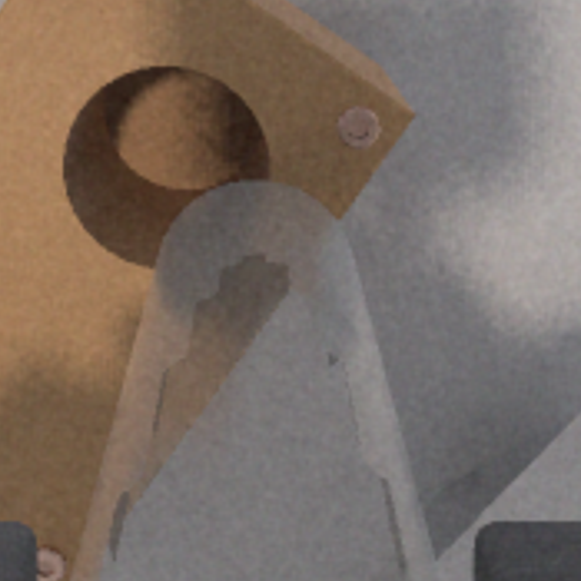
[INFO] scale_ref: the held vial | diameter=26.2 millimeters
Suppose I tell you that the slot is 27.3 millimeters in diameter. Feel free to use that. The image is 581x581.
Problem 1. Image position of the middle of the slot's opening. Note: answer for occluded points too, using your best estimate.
(166,169)
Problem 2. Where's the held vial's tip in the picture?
(255,276)
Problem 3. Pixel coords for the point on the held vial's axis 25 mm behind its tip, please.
(255,333)
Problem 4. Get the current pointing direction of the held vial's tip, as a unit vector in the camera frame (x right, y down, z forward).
[0.00, -0.25, 0.97]
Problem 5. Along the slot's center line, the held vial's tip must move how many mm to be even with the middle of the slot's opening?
Hard to tell from nearly end-on: about 0 to 13 mm. A look from the side would help.
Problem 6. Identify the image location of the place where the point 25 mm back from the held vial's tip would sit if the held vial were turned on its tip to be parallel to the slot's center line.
(255,333)
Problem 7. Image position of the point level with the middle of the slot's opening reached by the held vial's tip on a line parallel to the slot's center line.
(255,270)
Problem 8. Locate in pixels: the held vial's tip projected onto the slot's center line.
(165,174)
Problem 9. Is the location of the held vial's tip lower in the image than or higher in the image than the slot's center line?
Lower
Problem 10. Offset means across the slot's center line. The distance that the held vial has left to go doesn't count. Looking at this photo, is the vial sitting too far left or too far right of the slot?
It's sitting too far right.
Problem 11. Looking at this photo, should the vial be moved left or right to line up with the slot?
It should be moved left.
